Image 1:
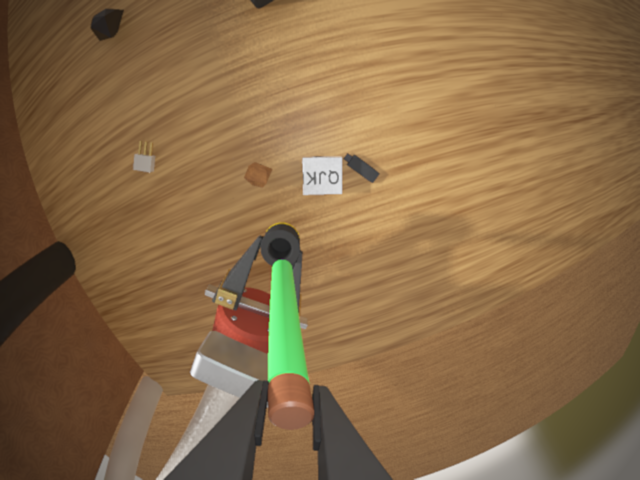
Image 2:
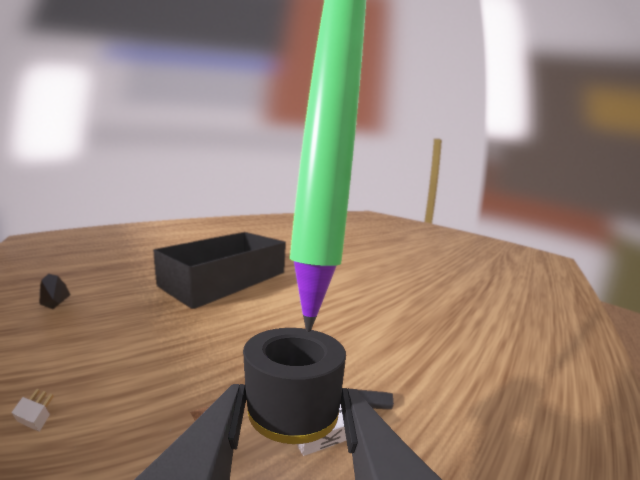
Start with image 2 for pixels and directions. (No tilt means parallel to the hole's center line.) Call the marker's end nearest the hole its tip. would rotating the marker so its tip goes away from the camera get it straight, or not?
yes
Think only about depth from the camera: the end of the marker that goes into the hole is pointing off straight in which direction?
Toward the camera
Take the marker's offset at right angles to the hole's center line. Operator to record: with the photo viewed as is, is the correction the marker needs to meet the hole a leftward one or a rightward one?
Leftward
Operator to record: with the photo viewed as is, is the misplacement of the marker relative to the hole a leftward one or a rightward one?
Rightward
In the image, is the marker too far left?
No
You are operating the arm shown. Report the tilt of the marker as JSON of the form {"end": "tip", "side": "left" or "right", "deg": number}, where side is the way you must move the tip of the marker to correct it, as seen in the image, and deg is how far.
{"end": "tip", "side": "right", "deg": 3}
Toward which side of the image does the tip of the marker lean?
Left
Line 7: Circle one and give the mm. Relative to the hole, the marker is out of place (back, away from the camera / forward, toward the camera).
Forward, toward the camera, 4.3 mm
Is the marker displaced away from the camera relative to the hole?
No
